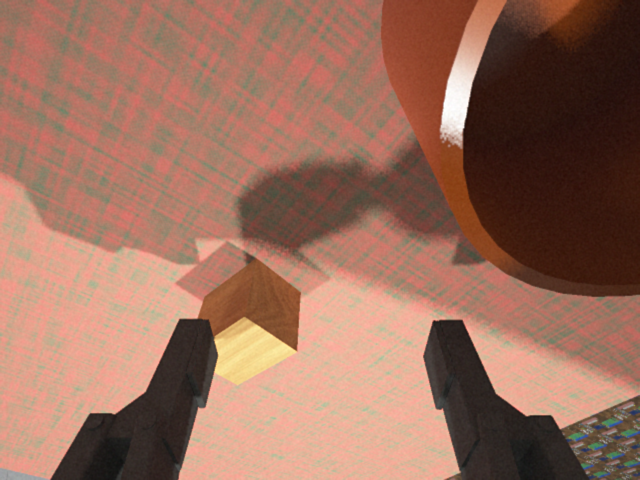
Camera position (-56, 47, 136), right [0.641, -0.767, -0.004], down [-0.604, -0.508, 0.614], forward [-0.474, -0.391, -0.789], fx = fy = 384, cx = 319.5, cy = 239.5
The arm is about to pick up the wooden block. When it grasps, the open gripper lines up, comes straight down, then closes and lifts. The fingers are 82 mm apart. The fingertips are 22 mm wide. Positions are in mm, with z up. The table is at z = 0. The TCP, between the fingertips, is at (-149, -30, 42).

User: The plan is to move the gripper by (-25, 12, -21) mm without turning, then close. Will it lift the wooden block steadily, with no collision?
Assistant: Yes.

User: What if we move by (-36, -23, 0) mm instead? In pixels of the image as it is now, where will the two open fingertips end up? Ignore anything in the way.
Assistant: (218, 397) and (398, 398)
